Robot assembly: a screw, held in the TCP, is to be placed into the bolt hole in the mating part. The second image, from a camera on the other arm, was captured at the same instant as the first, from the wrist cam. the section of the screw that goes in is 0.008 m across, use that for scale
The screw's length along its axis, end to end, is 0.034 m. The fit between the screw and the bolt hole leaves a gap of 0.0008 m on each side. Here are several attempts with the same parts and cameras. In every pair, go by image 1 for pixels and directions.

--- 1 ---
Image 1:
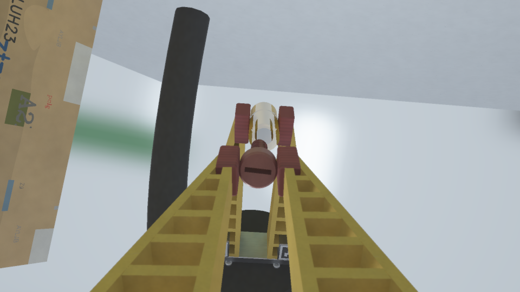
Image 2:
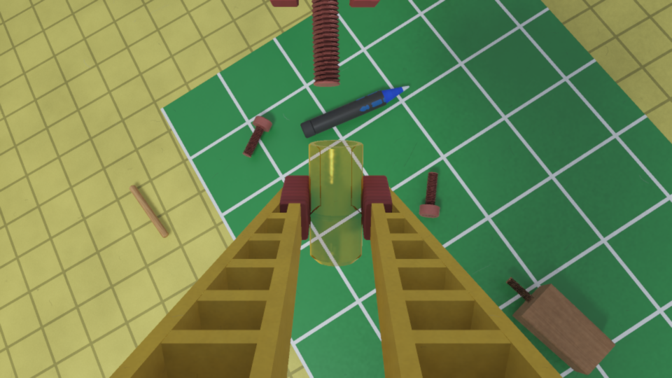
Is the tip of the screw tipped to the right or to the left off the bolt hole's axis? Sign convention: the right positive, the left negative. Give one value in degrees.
0
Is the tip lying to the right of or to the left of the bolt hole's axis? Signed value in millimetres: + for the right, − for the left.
-2.4
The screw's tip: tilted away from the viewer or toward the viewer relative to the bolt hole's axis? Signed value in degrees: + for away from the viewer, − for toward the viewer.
10
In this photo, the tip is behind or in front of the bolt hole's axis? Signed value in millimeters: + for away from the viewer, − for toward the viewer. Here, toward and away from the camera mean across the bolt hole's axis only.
-2.7
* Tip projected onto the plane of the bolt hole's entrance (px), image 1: [259, 133]

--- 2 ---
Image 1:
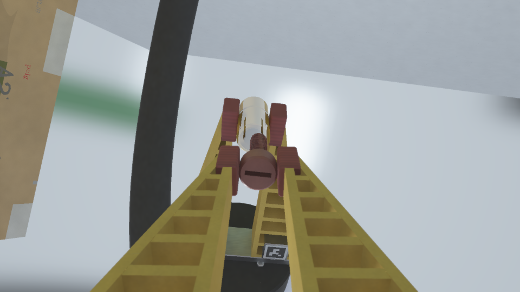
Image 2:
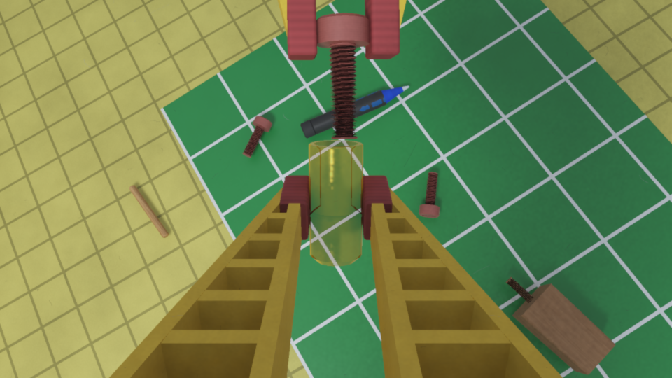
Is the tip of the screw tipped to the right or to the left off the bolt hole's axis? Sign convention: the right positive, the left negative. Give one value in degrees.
1
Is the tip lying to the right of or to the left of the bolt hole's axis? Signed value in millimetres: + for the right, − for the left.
2.5
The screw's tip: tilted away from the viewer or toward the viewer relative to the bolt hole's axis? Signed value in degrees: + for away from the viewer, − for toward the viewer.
6
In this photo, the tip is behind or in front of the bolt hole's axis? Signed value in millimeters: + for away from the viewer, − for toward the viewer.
0.0
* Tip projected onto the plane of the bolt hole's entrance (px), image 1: [258, 139]
